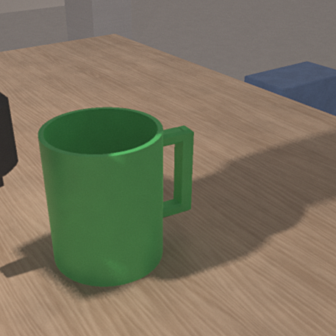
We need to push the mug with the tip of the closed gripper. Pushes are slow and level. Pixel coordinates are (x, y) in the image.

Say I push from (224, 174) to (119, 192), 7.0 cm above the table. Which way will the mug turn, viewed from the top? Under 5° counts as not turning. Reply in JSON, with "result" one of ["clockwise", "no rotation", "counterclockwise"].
{"result": "clockwise"}
